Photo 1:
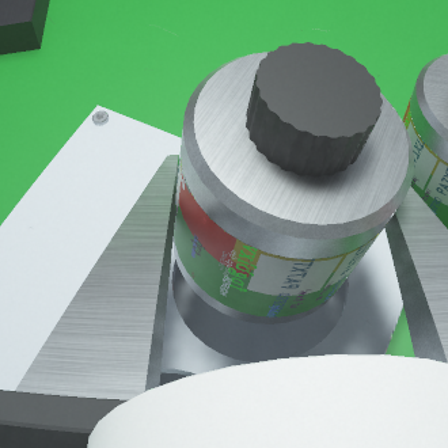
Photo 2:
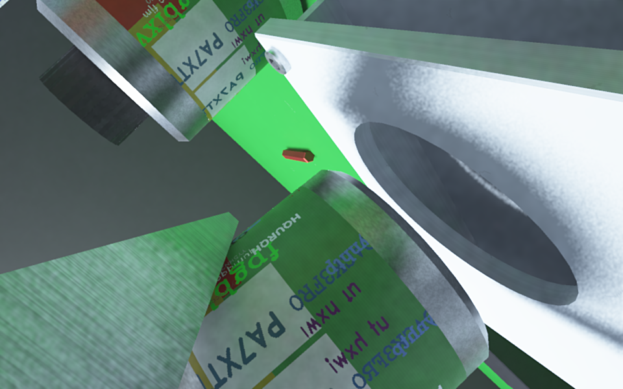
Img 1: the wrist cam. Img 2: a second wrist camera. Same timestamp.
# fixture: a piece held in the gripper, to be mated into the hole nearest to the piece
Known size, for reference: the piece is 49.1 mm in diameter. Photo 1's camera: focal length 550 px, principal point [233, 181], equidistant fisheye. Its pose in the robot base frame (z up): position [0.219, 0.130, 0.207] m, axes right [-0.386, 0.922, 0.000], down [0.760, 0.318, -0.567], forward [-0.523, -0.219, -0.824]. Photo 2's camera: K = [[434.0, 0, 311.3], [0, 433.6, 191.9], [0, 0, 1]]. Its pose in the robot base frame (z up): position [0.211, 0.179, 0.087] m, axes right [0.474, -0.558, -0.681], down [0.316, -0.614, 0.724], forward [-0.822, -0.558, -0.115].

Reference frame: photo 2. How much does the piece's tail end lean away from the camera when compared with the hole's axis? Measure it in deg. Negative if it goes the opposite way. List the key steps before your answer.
If it were straight, the piece would be seen about 82° from end-on
It's seen about 78° from end-on
Its tail end leans 82 - 78 = 4° toward the camera, so its leading end points away from the camera
Final answer: -4

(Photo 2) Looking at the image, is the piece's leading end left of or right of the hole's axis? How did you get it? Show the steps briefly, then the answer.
Leading end at [400, 255], hole at [449, 215]
Gap along the axis ≈ 12.2 mm
Pushed straight in, it lands at [438, 213]
Its miss has a component of 9.9 px left
Scale that way ≈ 5.0 px/mm
Offset = 9.9 / 5.0 = 2.0 mm
Final answer: left

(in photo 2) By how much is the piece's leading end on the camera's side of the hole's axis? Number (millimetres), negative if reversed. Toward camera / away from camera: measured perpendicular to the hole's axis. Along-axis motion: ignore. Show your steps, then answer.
Photo 2: leading end at [400, 255], hole at [449, 215]
Photo 1: leading end at [261, 242], hole at [260, 277]
Let g be the gap along the axis, d the offset away from photo 2's camera, and s the offset to the right in photo 2
s ≈ -2.0 mm
In photo 2 it looks 13.0 mm out along the axis: 0.96 g + 0.28 d = 13.0
In photo 1 it looks 9.5 mm out along the axis: 0.42 g + 0.76 d - 0.49 s = 9.5
Solving: g = 12.2 mm, d = 4.4 mm
Final answer: -4.4
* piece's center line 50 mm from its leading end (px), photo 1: [305, 125]
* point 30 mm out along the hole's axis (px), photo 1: [266, 225]
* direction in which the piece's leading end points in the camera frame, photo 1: [-0.14, 0.56, 0.82]
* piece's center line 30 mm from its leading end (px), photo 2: [288, 352]
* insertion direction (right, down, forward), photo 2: [0.68, -0.72, 0.11]
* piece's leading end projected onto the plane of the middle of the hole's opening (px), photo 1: [259, 262]
